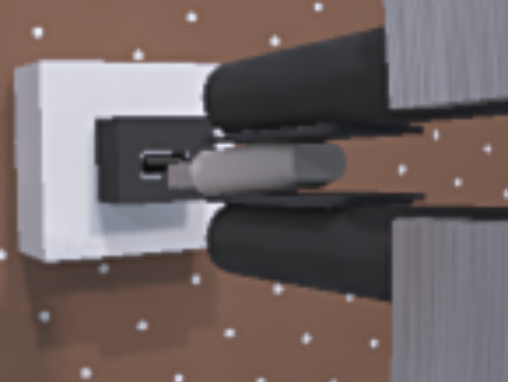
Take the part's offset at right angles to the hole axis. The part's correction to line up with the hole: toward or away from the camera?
Away
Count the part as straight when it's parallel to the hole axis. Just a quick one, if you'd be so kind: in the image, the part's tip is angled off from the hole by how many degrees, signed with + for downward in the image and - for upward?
+5°
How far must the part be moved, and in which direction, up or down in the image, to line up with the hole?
2.2 mm up
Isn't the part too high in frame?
No
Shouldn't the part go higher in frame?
Yes
